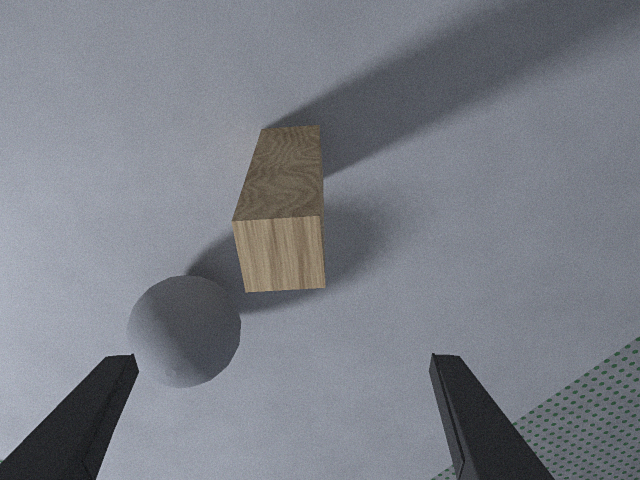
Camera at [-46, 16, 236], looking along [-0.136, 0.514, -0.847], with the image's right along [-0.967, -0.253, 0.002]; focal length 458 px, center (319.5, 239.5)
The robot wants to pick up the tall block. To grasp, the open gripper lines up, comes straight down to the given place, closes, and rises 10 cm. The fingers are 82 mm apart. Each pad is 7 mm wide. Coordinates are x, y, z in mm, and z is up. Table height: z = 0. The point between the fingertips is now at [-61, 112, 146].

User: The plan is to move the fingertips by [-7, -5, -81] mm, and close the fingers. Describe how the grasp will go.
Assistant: It's held firmly, and lifts cleanly.

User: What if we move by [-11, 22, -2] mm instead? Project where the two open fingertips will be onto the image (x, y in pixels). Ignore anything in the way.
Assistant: [170, 411] and [434, 411]

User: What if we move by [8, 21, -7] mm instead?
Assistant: [116, 385] and [377, 385]
